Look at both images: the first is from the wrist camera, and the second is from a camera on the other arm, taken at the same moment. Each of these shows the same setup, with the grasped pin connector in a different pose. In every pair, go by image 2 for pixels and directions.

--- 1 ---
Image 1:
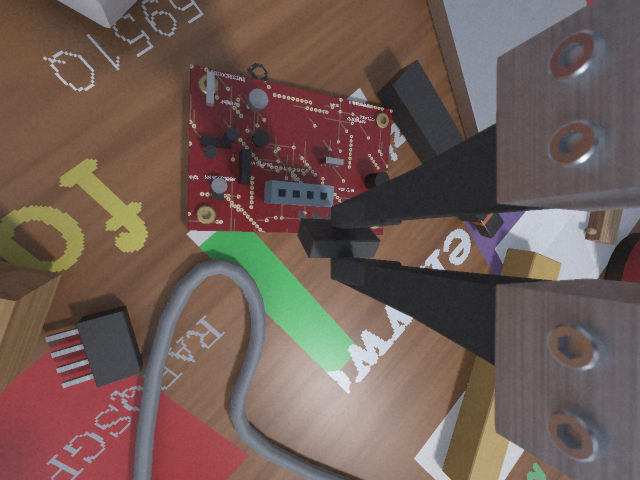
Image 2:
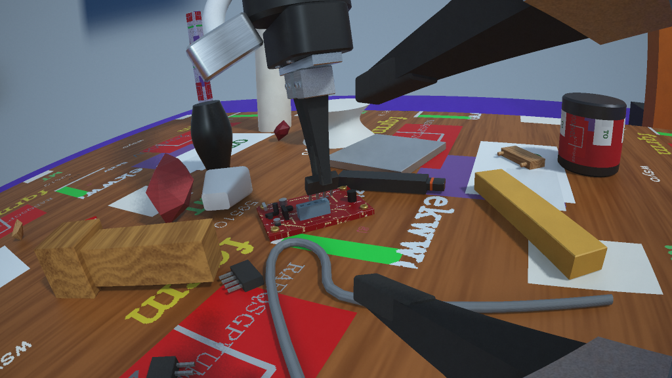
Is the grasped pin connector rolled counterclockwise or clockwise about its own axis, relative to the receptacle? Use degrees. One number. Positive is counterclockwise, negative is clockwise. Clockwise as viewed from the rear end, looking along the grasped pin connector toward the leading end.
0

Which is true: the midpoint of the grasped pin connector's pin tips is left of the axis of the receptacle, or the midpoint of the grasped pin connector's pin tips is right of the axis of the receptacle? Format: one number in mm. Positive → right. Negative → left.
6.1

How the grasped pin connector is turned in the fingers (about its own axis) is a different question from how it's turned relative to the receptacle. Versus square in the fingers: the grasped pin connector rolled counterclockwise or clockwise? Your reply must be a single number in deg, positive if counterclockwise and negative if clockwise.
0

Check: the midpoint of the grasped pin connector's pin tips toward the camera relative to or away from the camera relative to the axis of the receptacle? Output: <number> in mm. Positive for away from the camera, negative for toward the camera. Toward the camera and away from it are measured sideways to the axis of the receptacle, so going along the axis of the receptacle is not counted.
-5.0
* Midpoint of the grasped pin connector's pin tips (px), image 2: [320, 197]

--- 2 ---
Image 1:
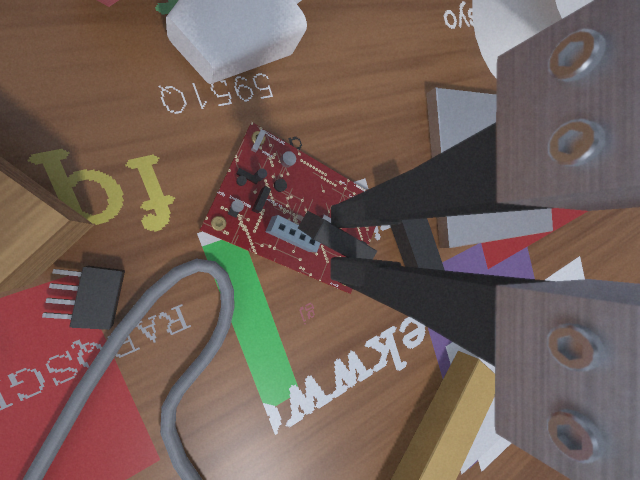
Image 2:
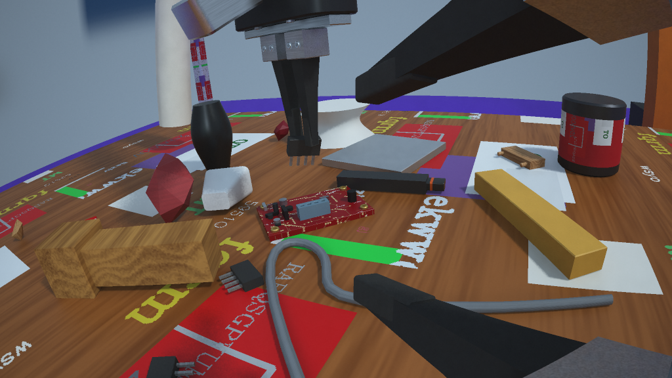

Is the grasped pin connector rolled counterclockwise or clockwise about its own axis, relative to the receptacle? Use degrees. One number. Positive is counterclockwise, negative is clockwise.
-2

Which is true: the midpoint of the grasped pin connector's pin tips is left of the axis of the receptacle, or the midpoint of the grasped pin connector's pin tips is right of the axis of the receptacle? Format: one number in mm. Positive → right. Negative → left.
-4.0

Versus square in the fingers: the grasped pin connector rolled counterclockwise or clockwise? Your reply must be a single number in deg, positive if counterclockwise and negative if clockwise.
-25

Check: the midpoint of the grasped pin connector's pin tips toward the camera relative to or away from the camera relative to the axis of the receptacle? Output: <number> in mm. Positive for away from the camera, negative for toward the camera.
-0.9
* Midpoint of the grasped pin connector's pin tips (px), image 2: [301, 165]

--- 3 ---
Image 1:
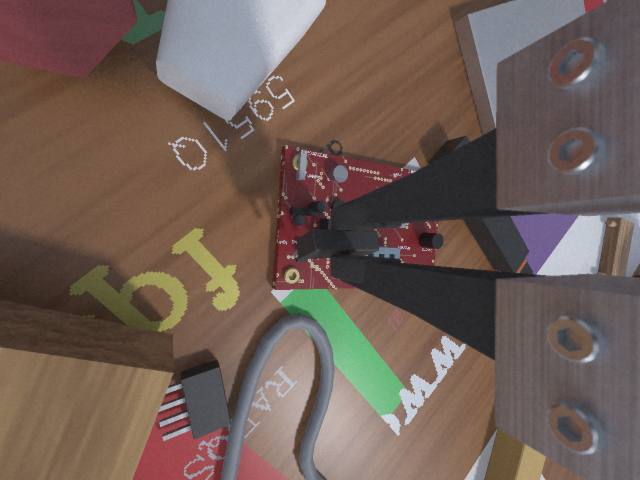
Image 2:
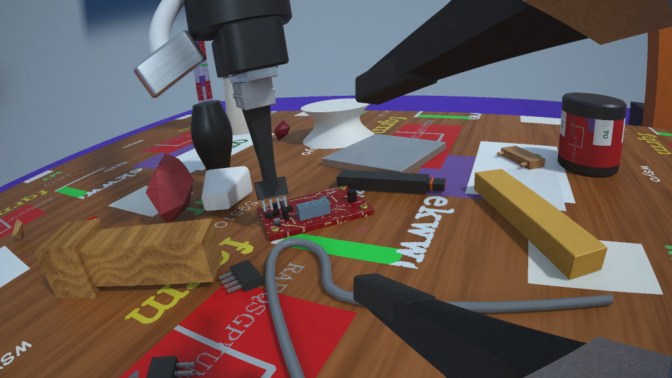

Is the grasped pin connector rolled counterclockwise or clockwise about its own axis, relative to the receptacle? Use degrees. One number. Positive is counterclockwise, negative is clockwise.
2

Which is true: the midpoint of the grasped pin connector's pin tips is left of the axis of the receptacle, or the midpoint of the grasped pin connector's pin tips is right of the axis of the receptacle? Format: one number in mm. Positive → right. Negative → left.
-26.1

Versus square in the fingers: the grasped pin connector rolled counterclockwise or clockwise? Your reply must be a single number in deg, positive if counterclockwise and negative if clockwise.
0

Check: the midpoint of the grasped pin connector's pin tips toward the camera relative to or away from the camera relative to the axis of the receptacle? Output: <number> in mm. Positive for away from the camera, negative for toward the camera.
-4.9
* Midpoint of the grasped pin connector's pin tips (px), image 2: [275, 208]
